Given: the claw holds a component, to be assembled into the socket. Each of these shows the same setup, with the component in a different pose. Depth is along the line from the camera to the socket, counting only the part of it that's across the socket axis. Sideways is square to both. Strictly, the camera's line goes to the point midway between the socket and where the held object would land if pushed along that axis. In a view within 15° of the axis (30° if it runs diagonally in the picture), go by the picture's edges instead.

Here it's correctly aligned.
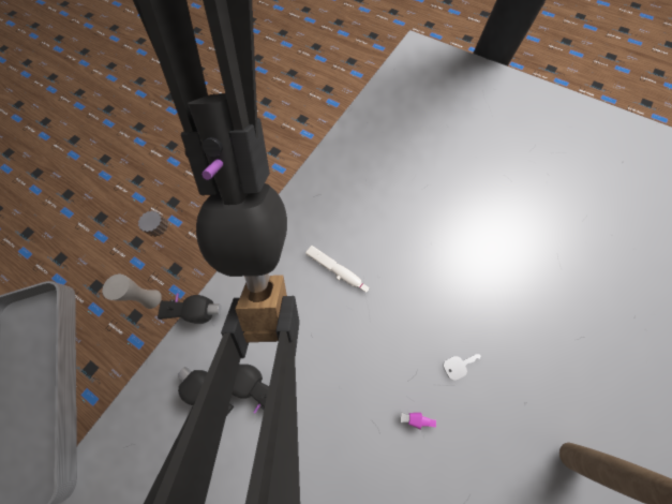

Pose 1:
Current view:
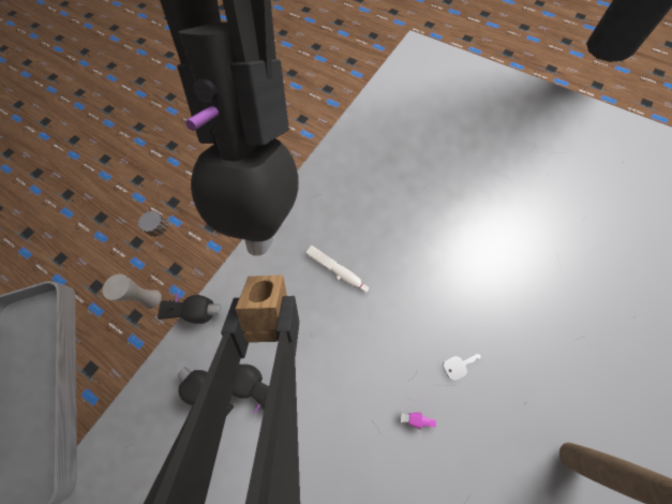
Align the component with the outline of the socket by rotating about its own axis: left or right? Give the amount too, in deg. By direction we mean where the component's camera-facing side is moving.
15° right
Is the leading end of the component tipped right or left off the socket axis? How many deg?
1° left
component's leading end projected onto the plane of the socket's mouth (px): (269, 286)
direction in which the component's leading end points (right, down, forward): [-0.03, 0.73, 0.68]

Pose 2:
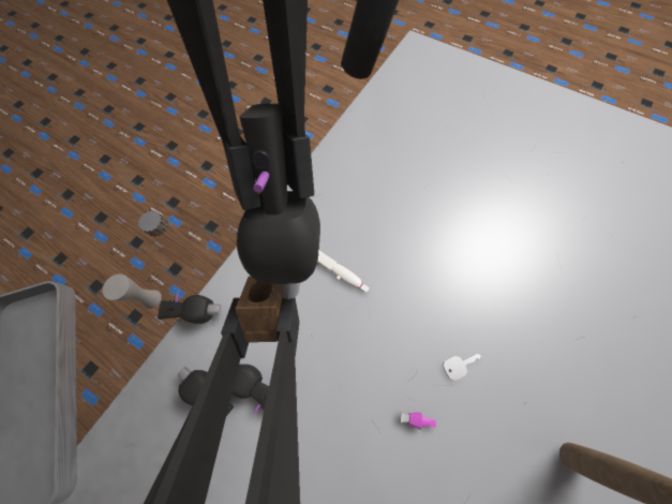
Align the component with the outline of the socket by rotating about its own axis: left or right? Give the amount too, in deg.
0°
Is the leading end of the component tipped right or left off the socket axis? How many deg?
0°
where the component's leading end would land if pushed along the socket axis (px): (290, 290)
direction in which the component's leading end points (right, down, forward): [0.02, 0.81, 0.58]

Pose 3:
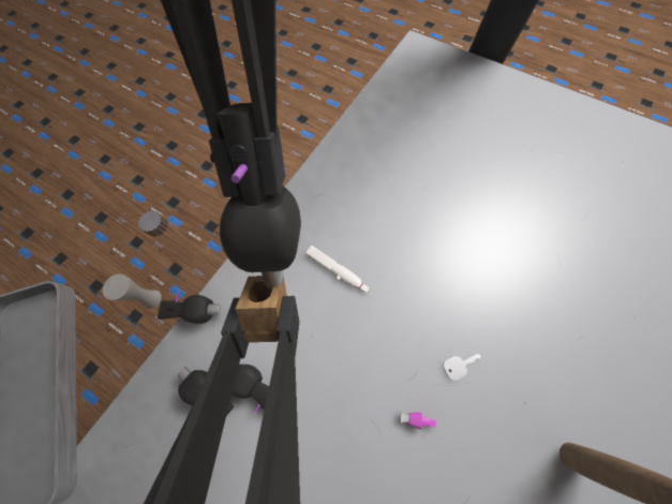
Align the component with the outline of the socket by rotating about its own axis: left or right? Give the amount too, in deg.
1° left
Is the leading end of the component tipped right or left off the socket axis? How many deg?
0°
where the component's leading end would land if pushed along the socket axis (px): (274, 279)
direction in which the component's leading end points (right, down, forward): [0.03, 0.82, 0.57]
